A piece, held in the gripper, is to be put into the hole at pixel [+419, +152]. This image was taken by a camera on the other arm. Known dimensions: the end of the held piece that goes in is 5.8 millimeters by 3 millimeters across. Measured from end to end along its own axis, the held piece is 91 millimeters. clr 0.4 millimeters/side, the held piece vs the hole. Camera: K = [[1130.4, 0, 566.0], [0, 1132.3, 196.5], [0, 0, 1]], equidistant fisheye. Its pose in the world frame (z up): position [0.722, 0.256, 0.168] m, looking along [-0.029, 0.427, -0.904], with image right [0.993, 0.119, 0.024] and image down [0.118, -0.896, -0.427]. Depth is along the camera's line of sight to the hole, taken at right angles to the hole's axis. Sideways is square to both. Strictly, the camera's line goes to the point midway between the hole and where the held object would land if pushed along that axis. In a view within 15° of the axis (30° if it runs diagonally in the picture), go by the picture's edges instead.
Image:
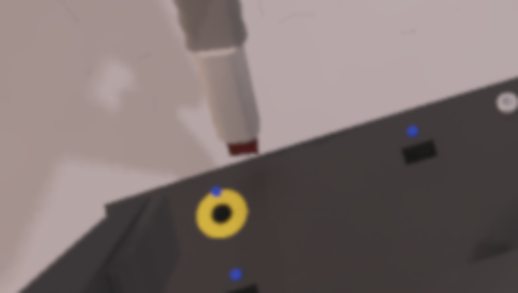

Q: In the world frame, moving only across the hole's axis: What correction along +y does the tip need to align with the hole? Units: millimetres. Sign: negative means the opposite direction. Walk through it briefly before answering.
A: Move right ≈ 31.9 mm, along [0.87, 0.48, 0.00]
Move to the far side ≈ -11.2 mm, along [-0.48, 0.87, 0.00]
y: 31.9 × 0.48 + -11.2 × 0.87 = 5.6 mm
Answer: +5.6

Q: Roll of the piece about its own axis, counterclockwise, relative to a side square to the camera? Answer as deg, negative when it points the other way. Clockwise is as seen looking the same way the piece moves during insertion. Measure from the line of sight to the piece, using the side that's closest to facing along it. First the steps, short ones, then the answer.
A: Across its tip, its midline runs from (229, 150) to (259, 147)
Square to the camera, that would run from (229, 152) to (258, 145)
So it's rolled about 10° clockwise
Answer: -10

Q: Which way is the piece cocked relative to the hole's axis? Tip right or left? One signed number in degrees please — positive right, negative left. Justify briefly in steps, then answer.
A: Tip at (244, 149)
30 mm back along its center line: (222, 62)
If it were straight, that would be at (205, 66)
The difference has a component of 17.3 px right
At about 5.82 px/mm, that's 17.3 / 5.82 = 3.0 mm
Its tail end leans asin(3.0 / 30) = 6° that way, so its tip points left
Answer: -6

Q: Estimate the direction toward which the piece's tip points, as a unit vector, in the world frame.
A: [-0.09, -0.04, -1.00]

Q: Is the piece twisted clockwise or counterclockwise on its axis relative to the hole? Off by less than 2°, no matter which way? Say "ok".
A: clockwise

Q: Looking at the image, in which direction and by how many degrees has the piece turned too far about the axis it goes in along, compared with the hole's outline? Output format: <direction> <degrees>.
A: clockwise 9

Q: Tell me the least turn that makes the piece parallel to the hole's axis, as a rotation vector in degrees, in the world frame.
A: [2, -5, 0]
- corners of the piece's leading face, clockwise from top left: (229, 143), (258, 140), (259, 154), (229, 157)
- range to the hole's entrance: 21.8 cm
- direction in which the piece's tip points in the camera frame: [-0.12, 0.45, 0.88]

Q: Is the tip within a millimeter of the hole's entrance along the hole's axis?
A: no
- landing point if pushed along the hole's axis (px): (249, 158)
